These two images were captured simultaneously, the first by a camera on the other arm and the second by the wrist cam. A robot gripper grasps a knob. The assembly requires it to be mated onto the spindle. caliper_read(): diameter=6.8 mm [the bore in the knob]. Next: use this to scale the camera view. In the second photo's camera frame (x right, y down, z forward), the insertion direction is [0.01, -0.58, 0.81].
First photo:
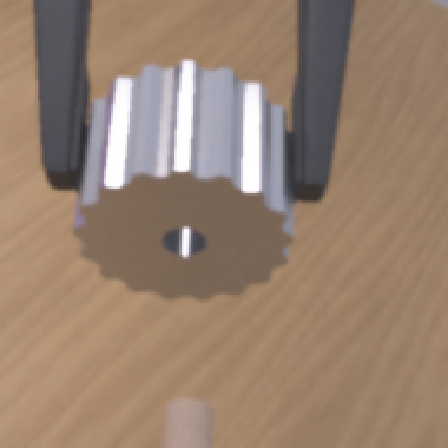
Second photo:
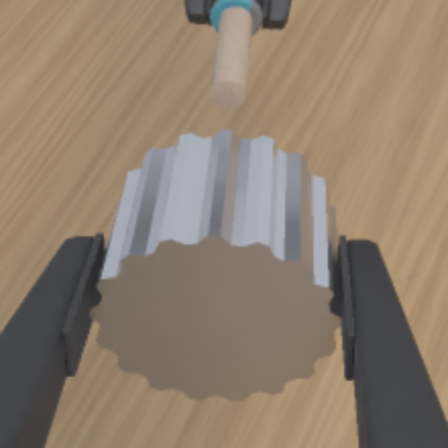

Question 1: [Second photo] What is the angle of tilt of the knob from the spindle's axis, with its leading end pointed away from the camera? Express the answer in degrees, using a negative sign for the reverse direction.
3

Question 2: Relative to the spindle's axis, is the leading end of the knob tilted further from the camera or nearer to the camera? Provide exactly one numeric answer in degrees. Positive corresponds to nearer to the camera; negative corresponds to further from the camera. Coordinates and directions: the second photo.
-3

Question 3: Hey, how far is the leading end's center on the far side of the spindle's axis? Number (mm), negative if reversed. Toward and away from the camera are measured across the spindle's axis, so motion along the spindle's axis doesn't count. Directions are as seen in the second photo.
0
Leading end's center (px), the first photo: (184, 242)
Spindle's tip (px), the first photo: (189, 410)
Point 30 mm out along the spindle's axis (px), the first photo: (196, 236)
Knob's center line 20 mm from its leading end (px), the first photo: (189, 140)
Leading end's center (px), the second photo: (227, 214)
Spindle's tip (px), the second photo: (227, 94)
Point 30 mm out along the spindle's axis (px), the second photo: (214, 222)
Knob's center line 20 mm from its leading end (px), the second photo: (215, 324)
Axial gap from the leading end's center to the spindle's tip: 29 mm
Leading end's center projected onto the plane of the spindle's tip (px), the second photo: (238, 94)
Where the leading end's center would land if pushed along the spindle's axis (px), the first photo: (175, 409)
